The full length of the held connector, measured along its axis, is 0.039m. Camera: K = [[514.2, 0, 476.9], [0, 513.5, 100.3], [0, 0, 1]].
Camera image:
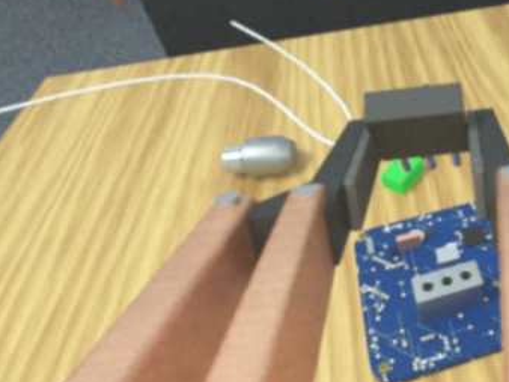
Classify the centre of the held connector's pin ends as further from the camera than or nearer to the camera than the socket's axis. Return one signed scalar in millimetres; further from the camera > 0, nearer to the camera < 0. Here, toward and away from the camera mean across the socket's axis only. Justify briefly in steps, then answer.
Lower end at (432, 165), socket at (447, 280)
Gap along the axis ≈ 69.8 mm
Pushed straight in, it lands at (449, 290)
Its miss has a component of 10.8 px nearer to the camera
Scale that way ≈ 2.19 px/mm
Offset = 10.8 / 2.19 = 4.9 mm
So: -4.9

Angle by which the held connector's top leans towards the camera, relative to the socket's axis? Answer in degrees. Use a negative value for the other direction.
21

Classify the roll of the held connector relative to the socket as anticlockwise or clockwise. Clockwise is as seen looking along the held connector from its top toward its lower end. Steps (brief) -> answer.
Across its lower end, its midline runs from (402, 168) to (461, 162)
Matched to the socket, that would run from (403, 174) to (460, 156)
So it's rolled about 12° clockwise
So: clockwise

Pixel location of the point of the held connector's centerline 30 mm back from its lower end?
(418, 119)

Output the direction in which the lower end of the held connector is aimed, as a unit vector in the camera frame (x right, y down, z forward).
[0.05, 0.52, 0.85]

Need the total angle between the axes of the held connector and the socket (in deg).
22°
